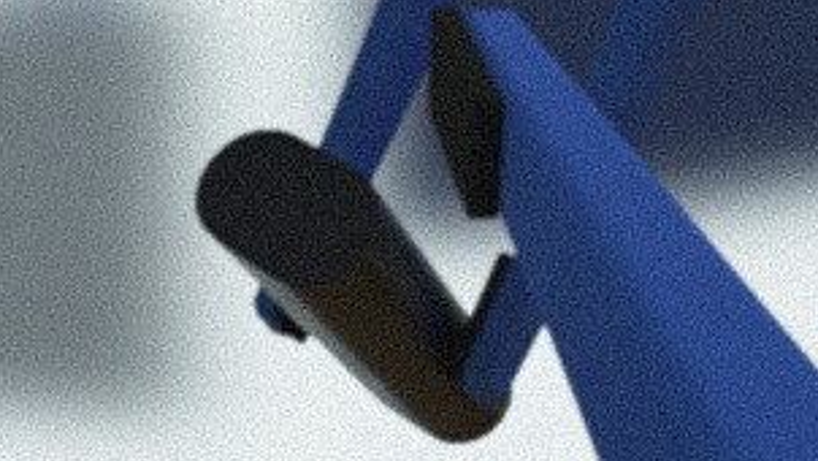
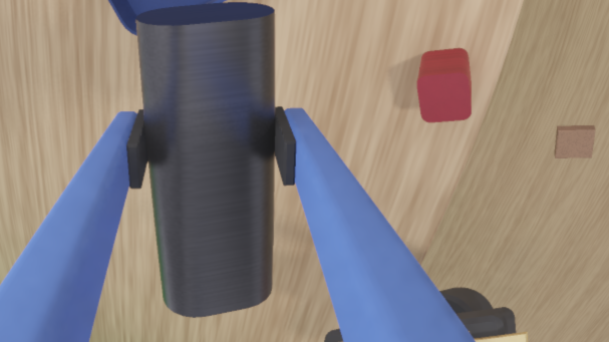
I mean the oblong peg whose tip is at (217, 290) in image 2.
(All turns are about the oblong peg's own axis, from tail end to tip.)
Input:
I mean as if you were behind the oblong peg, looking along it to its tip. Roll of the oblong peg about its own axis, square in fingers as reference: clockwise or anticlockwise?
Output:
Anticlockwise
